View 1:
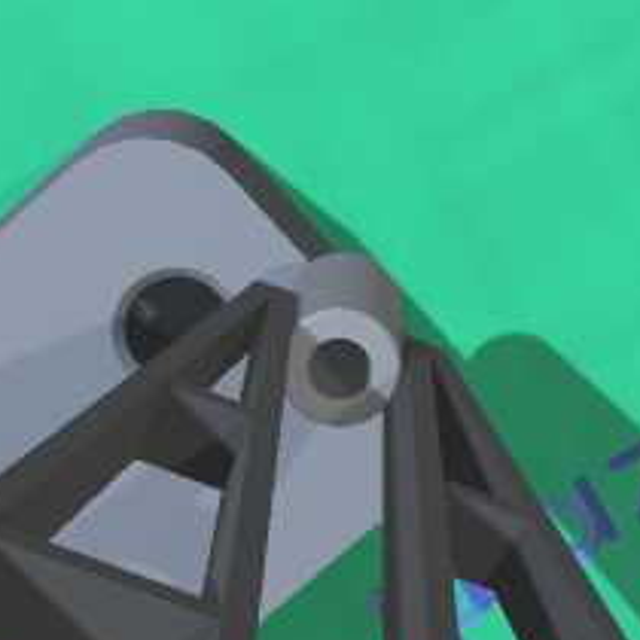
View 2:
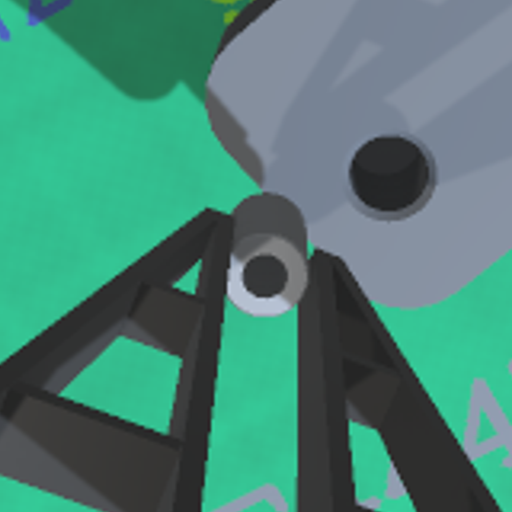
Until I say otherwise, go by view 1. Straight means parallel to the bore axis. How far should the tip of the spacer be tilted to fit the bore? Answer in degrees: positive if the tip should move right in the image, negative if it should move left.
-2°
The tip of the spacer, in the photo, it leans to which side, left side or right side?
right
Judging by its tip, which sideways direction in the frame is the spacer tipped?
Right
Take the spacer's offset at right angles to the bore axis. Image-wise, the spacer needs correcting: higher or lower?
Lower
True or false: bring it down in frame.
True
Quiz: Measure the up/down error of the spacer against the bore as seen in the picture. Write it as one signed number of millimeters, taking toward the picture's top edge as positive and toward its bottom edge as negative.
+4.0 mm
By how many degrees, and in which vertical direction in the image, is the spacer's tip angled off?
3° up
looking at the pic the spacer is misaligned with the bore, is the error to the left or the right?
to the right
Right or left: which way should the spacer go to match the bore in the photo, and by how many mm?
Left, 13.5 mm
